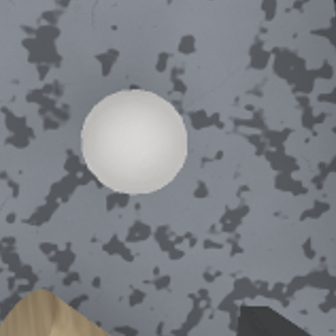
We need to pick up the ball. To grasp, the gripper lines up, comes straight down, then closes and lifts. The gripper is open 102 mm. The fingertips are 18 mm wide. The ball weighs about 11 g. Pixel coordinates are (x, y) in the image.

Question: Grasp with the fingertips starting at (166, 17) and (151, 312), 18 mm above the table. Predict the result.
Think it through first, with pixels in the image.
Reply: Way in: clear.
The fingers overlap it by 14 mm from their tips.
Width at the pads: 31 mm
Once gripped, the pads press on it about 10° from head-on.
Weight: about 11 g
Center of mass: (133, 141), 7 mm horizontally from the middle of where it's gripped
The pads can hold that.
Answer: It's held firmly, and lifts cleanly.
